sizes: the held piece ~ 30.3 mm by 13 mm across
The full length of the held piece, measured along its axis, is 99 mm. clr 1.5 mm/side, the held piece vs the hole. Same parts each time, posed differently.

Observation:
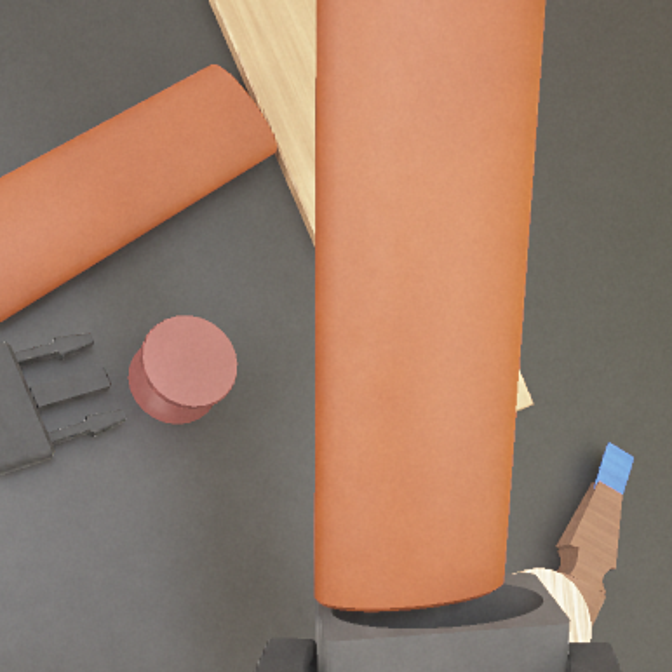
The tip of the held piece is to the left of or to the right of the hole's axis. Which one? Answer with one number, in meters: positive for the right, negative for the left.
-0.004
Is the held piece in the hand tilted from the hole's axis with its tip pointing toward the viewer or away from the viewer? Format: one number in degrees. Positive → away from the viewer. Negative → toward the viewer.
-1
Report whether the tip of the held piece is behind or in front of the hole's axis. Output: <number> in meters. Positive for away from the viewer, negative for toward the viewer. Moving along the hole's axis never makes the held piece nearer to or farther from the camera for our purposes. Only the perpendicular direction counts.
0.000

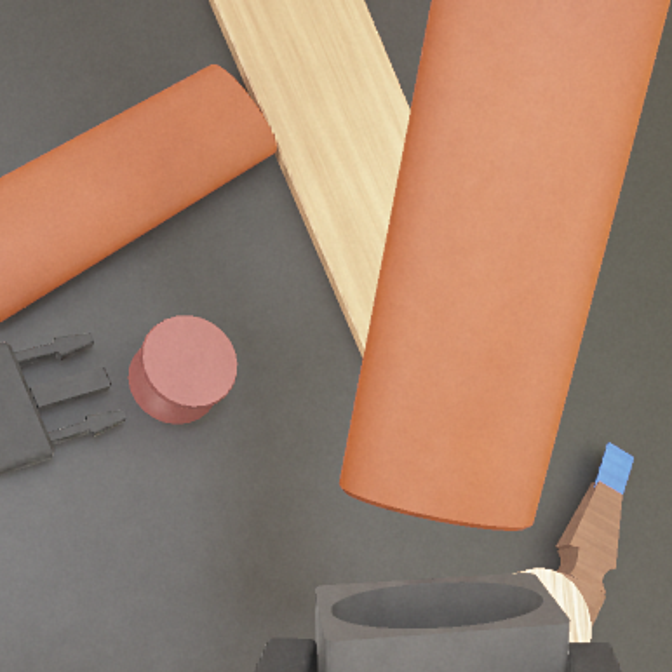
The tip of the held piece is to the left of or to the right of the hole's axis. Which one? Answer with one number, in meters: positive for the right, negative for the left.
-0.001
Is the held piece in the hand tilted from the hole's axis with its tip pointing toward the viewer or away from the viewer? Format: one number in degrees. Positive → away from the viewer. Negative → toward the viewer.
-1
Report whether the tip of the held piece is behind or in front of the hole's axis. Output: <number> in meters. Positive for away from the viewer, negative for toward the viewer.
0.004

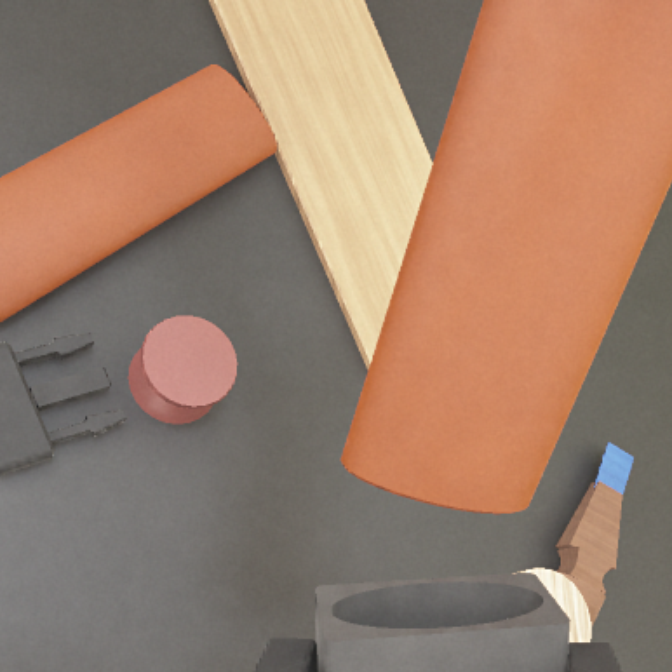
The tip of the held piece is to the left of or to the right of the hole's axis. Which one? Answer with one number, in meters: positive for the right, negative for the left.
-0.001
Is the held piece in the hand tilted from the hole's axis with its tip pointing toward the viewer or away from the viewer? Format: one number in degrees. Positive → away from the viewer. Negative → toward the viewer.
11
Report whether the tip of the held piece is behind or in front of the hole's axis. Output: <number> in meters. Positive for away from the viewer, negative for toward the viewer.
0.005

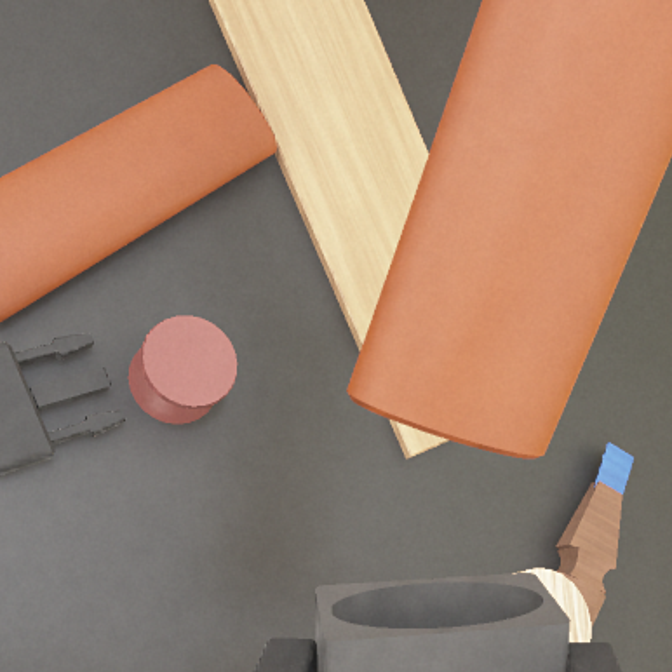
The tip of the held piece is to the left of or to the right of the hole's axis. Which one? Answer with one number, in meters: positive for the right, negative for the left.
0.000
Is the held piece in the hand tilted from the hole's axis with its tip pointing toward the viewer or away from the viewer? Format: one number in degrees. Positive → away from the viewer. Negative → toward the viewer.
0
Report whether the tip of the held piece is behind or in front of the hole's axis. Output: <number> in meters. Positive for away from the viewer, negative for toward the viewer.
-0.003

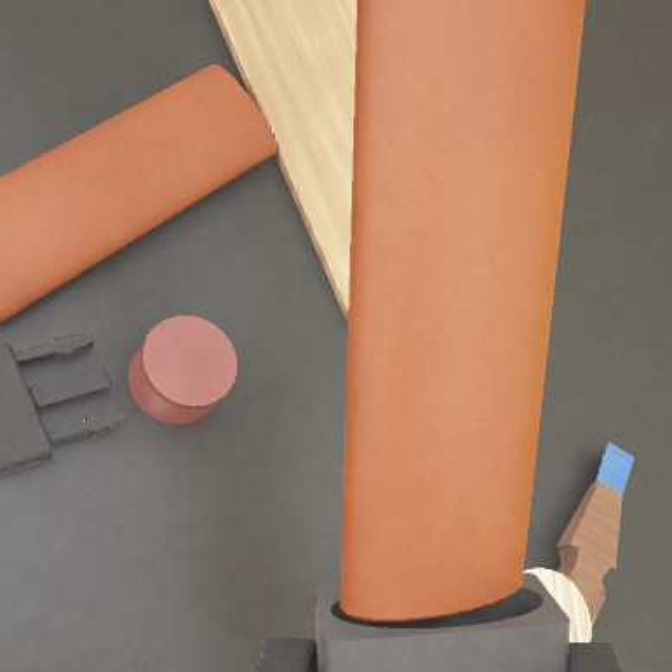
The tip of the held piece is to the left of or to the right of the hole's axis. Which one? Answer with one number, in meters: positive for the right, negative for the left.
-0.001
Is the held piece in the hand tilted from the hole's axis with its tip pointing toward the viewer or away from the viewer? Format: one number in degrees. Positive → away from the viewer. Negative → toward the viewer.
3
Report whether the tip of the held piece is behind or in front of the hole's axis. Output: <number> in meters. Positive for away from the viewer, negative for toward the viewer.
-0.001

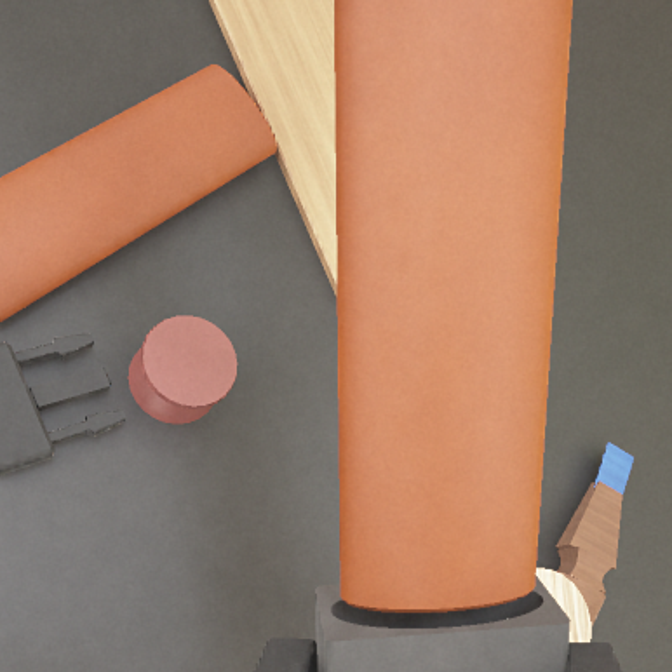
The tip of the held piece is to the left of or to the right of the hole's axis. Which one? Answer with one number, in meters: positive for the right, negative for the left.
0.000
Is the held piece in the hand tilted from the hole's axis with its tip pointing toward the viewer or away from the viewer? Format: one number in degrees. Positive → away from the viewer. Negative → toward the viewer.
0
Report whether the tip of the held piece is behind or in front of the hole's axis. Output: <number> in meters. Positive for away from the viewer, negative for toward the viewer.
0.000

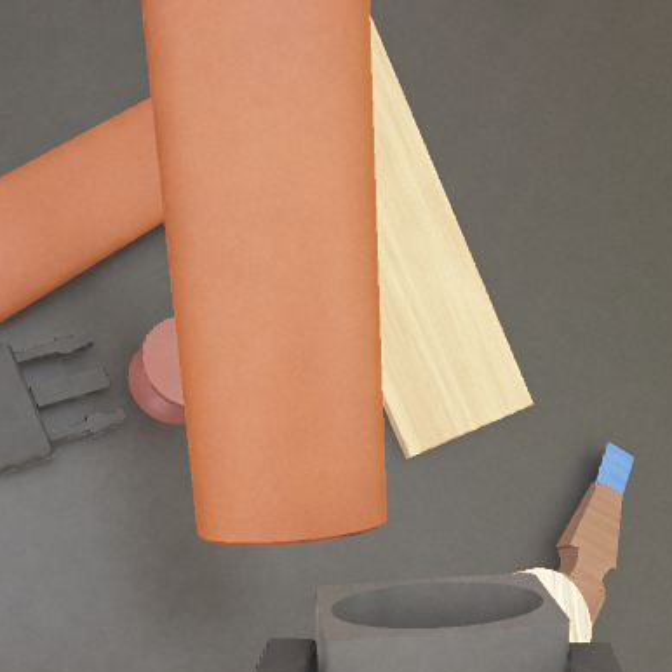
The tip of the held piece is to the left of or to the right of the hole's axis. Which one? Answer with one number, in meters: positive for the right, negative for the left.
-0.023
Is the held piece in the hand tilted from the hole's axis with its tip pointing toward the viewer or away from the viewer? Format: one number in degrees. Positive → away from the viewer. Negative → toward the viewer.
0
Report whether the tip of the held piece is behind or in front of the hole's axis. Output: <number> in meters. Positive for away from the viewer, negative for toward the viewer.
0.013
